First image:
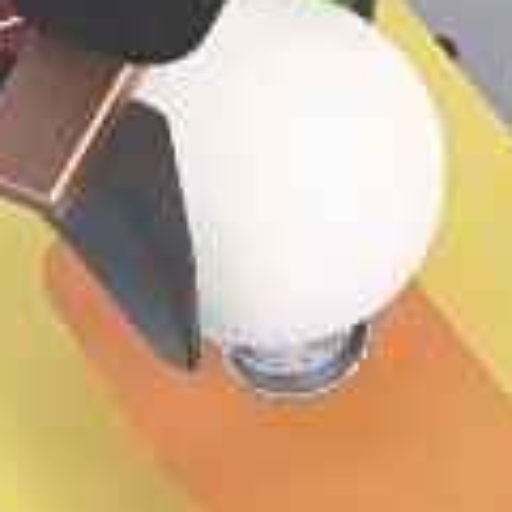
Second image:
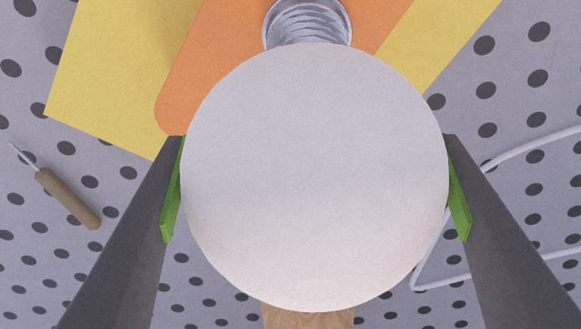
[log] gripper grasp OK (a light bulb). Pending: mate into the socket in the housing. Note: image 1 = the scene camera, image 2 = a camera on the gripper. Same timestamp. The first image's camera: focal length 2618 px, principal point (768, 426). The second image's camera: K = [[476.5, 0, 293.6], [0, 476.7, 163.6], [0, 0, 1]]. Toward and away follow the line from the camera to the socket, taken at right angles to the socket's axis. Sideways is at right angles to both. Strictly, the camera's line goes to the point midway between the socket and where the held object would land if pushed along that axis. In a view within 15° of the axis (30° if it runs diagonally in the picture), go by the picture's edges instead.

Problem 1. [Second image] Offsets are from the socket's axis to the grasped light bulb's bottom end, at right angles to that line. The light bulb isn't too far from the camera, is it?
No, it isn't.
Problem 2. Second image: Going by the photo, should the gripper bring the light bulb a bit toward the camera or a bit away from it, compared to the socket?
A bit away from the camera, 1.2 mm.
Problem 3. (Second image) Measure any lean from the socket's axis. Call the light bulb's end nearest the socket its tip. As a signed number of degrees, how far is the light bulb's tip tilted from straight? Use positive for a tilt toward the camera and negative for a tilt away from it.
+7°
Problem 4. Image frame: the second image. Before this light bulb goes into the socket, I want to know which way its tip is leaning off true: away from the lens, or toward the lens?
Toward the lens
